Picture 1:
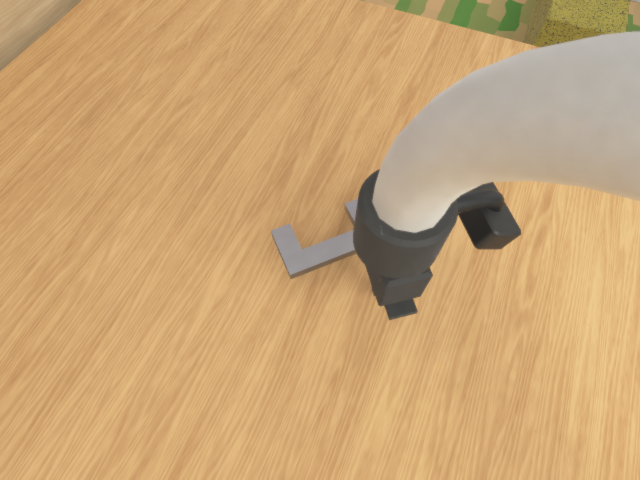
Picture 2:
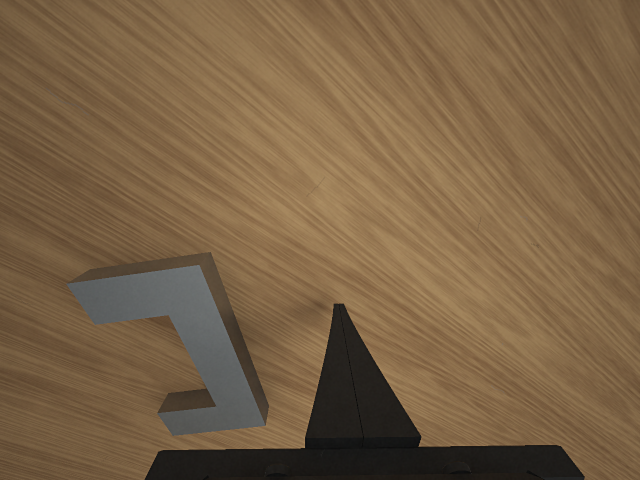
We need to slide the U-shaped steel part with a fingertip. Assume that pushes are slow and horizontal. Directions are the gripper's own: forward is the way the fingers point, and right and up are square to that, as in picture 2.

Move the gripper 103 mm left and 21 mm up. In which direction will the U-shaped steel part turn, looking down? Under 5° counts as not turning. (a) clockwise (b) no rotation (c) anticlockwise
c

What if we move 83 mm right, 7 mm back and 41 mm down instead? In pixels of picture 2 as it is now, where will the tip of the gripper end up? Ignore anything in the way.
(504, 385)

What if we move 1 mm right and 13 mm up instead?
(341, 287)

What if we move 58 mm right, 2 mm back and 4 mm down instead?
(468, 320)
